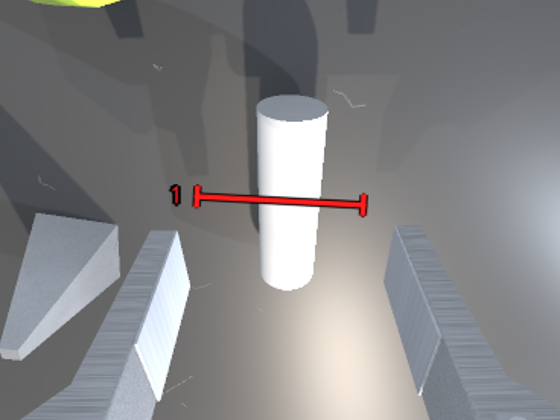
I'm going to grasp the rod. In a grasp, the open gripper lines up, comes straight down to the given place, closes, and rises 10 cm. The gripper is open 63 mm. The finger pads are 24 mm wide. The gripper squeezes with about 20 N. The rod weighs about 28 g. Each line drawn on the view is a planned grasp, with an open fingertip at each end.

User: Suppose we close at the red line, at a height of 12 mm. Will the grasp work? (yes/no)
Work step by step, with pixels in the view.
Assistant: Open fingertips: (197, 196) and (363, 205)
Way in: clear.
The fingers overlap it by 11 mm from their tips.
Width at the pads: 22 mm
Once gripped, the pads press on it about 5° from head-on.
Weight: about 28 g
Center of mass: (288, 200), 0 mm horizontally from the middle of where it's gripped
The pads can hold that.
Answer: yes
